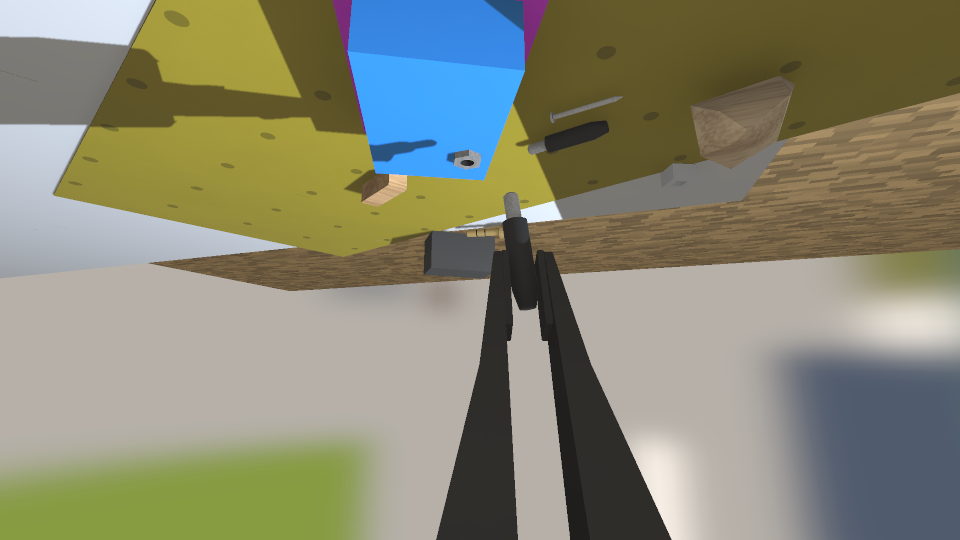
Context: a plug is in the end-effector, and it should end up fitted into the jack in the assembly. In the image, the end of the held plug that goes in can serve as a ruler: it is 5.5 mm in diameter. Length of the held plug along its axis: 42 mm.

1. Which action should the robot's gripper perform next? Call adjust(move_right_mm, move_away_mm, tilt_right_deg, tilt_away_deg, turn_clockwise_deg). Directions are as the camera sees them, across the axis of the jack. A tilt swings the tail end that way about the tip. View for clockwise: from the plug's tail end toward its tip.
adjust(-16.9, 22.0, -7, 5, 0)
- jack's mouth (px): [467, 162]
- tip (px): [510, 194]
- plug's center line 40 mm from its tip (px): [526, 301]
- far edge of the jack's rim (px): [467, 166]
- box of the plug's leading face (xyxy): [505, 191, 515, 196]
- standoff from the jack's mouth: 23.7 mm
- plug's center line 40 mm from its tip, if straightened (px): [512, 304]
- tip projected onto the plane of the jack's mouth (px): [509, 135]
